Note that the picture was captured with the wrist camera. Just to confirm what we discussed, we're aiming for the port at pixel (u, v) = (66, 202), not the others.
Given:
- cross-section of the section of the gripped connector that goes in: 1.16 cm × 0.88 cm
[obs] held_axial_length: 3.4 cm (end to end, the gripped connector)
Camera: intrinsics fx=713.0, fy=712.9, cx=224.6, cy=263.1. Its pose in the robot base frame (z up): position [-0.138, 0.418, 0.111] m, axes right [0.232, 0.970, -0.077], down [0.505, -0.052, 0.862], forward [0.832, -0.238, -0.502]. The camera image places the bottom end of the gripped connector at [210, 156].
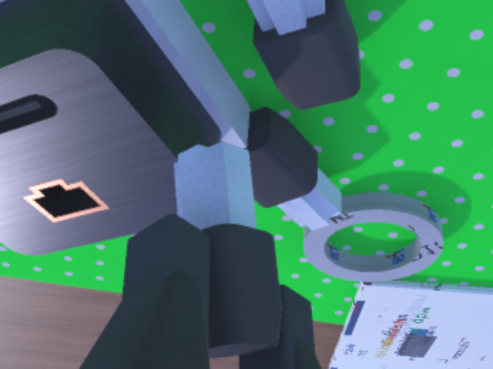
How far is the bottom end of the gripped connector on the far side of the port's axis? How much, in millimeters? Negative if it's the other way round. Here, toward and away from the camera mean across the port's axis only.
-28

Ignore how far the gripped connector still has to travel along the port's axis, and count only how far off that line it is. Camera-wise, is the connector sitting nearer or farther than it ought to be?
nearer

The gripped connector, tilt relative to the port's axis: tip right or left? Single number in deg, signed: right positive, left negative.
-13

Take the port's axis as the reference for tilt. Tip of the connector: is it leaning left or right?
Left.

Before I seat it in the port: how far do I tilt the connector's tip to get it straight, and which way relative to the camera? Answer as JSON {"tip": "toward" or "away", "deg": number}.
{"tip": "away", "deg": 14}

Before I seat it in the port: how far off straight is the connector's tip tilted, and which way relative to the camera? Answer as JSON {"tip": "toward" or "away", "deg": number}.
{"tip": "toward", "deg": 14}

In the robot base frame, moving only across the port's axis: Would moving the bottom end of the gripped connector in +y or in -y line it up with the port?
-y

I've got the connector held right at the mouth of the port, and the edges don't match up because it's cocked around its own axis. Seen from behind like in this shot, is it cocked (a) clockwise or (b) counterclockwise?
b

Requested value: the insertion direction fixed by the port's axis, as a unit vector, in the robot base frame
[0.00, 0.00, -1.00]

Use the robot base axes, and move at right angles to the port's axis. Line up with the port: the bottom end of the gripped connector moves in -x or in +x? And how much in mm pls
+x, 14 mm

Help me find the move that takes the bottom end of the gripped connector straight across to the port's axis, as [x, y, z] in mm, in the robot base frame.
[14.4, -34.3, 0.0]
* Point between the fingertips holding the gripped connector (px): [225, 272]
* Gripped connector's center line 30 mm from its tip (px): [226, 327]
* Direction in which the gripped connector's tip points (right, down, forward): [-0.09, -0.97, 0.25]
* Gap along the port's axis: 3 mm
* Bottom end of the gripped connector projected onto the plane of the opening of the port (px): [212, 140]
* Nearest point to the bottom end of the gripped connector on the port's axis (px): [63, 216]
